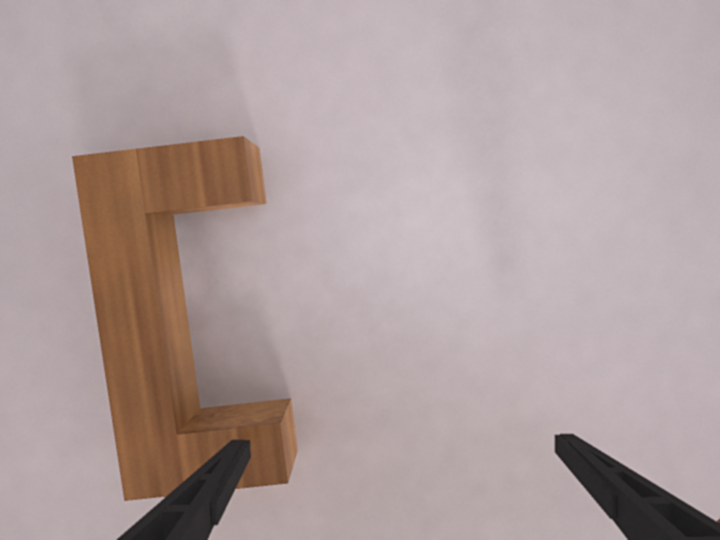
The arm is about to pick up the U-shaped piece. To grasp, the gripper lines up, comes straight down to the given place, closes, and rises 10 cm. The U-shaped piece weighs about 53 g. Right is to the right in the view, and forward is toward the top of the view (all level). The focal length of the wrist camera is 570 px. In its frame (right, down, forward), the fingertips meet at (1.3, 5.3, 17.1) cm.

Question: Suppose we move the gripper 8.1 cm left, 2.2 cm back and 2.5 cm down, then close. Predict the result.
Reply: It slips out as the fingers close.

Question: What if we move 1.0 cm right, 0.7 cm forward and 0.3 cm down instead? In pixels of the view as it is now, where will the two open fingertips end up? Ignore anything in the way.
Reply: (285, 423) and (584, 418)

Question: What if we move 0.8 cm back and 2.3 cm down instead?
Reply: (264, 445) and (531, 440)

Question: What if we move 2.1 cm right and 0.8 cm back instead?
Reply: (321, 474) and (624, 469)

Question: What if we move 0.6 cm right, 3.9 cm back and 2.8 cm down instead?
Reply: (283, 525) and (540, 521)
